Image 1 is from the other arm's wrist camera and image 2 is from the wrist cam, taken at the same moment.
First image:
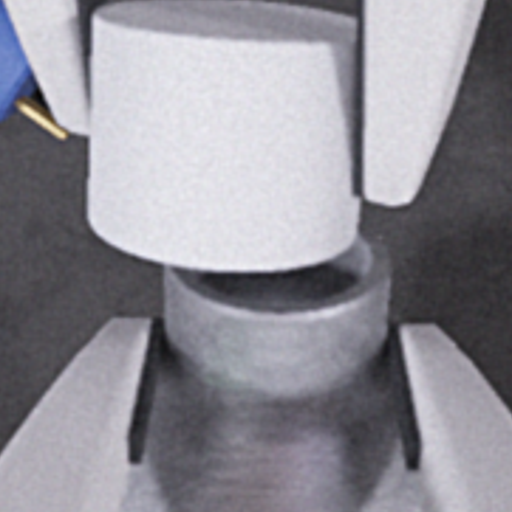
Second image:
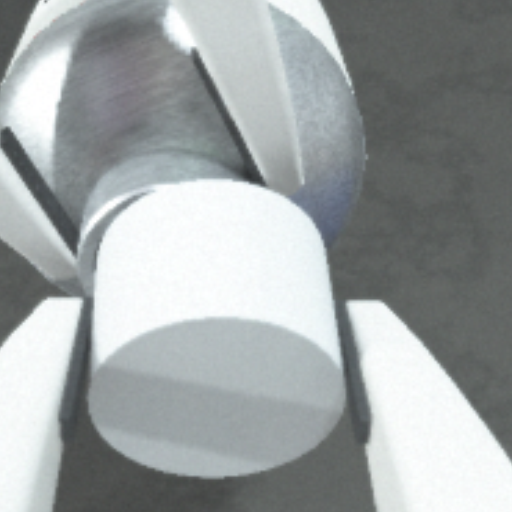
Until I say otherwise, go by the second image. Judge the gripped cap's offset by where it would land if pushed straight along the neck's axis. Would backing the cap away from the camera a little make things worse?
No

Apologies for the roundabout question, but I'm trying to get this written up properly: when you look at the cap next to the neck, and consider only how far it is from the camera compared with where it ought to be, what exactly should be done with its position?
Move it farther from the camera

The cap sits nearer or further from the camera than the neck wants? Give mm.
Nearer, 4.4 mm.

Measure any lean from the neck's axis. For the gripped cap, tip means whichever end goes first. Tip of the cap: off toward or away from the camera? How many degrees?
Toward, 11°

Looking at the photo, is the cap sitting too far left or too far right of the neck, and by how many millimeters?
Too far right, 6.4 mm
